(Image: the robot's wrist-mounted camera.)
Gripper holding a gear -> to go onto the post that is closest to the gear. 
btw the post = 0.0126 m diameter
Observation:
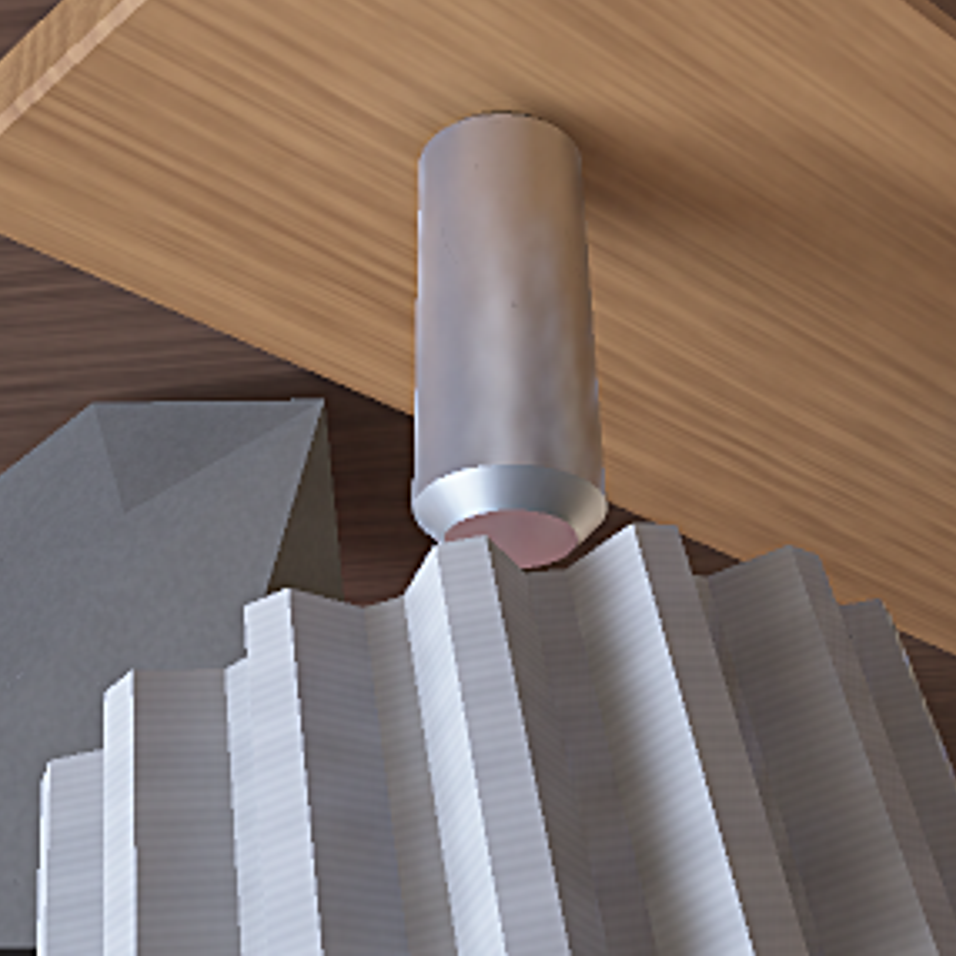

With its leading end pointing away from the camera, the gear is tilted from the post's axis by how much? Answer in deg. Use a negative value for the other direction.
5

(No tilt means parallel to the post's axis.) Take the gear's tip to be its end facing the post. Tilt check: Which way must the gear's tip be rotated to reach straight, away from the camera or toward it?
The tip must be rotated 5° toward the camera.

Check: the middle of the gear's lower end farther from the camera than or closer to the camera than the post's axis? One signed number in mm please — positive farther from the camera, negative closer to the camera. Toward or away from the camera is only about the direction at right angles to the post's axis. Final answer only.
1

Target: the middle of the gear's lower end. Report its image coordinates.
(483, 761)

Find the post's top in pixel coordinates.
(510, 540)

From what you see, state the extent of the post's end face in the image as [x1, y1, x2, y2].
[444, 510, 577, 568]

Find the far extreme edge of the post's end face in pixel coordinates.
(510, 568)

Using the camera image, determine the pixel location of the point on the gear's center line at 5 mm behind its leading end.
(499, 852)

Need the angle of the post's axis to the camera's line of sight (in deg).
66

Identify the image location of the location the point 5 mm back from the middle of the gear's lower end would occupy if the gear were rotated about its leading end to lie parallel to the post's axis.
(484, 856)

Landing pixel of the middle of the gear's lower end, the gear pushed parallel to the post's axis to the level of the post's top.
(480, 547)
